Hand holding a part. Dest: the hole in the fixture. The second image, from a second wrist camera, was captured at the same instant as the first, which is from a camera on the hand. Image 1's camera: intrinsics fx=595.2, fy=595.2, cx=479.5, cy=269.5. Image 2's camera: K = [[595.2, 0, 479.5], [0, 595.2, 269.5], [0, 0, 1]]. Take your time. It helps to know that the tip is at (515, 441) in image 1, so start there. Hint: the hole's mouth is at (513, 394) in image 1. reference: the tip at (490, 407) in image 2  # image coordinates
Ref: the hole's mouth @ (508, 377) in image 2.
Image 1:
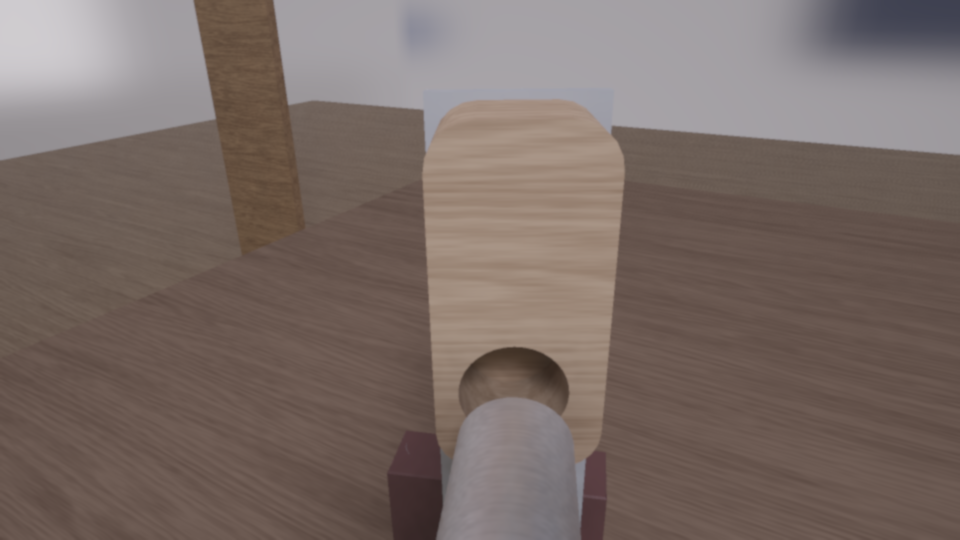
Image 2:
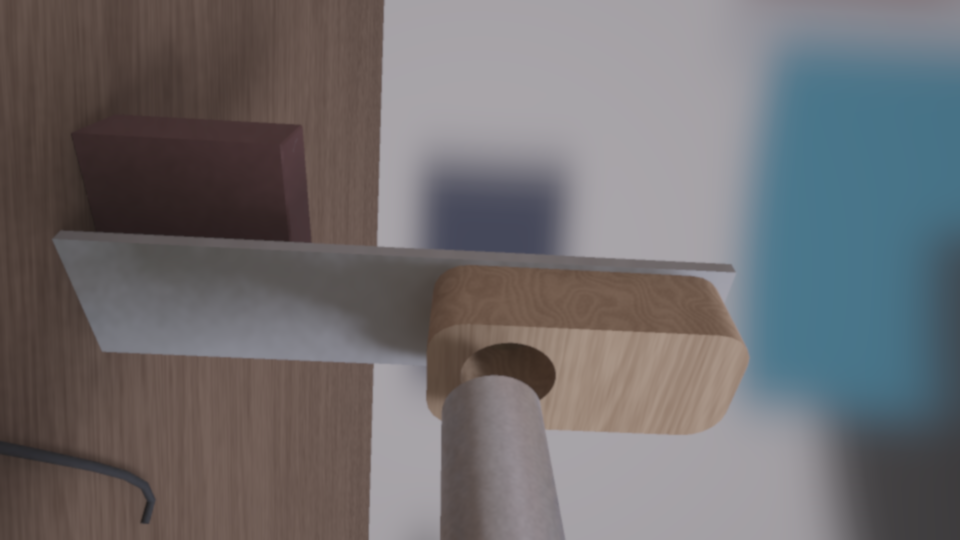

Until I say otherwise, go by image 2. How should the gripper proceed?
Tilt the part's rear end 3° left and 5° away from the camera, pivoting on its tip. Move the part 4.8 mm right. Then slide it straight in.
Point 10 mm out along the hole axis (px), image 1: (515, 421)
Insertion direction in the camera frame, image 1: [0.01, -0.41, 0.91]
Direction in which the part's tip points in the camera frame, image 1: [0.10, -0.37, 0.93]
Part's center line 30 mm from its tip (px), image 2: (499, 509)
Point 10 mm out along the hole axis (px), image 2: (509, 406)
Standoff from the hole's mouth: 10.6 mm
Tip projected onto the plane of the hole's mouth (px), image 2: (490, 376)
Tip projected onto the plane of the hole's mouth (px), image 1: (513, 411)
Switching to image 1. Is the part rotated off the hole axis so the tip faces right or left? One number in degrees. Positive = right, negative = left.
5
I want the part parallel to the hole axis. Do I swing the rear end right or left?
Right
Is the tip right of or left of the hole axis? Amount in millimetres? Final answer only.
Left, 0.3 mm
